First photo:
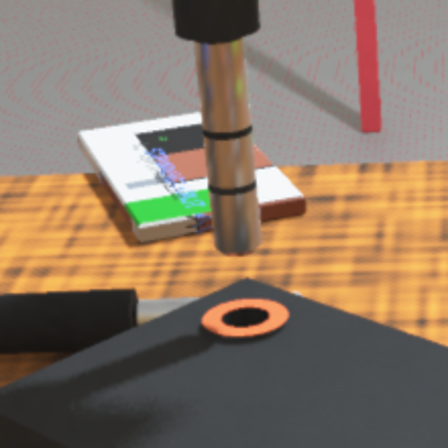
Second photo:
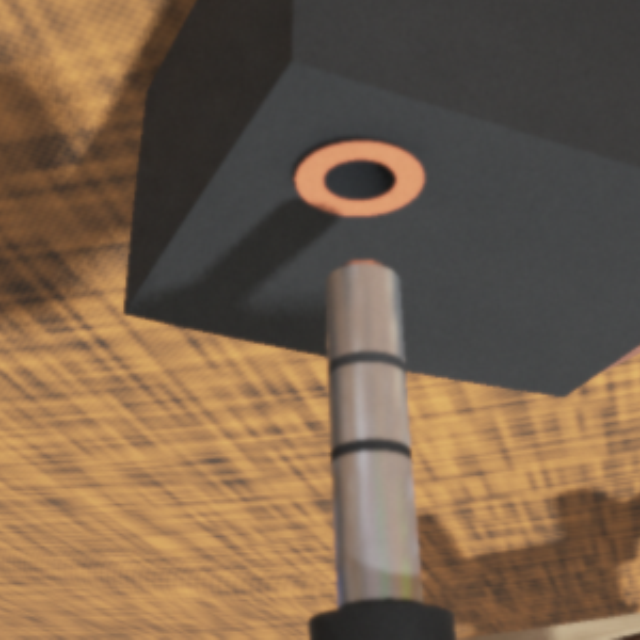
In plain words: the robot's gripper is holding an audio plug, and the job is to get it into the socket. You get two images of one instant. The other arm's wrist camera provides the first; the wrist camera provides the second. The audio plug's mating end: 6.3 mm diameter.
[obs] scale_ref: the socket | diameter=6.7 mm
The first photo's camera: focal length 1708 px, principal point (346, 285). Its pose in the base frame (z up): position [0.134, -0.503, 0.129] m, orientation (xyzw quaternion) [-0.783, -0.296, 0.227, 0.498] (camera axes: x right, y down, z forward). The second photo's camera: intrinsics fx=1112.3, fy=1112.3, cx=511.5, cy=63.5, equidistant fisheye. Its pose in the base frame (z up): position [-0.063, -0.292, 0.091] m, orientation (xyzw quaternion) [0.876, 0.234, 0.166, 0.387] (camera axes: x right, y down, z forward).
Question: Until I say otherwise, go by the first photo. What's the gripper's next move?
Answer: It's lined up and straight, so guide it straight in.
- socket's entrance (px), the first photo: (245, 317)
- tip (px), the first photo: (238, 250)
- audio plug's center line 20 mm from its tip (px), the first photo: (225, 106)
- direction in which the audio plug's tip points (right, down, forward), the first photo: [0.06, 0.91, 0.40]
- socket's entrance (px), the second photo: (359, 180)
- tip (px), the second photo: (362, 273)
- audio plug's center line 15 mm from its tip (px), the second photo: (369, 435)
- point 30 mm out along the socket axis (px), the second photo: (375, 498)
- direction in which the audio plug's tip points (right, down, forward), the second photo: [-0.11, -0.76, 0.64]
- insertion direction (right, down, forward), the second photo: [-0.11, -0.76, 0.65]
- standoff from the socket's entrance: 9.8 mm
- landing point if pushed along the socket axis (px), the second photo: (358, 179)
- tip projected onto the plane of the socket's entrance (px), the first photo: (244, 317)
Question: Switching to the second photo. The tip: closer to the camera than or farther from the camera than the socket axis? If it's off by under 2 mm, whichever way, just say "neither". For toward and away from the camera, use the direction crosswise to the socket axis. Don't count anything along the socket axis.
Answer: neither
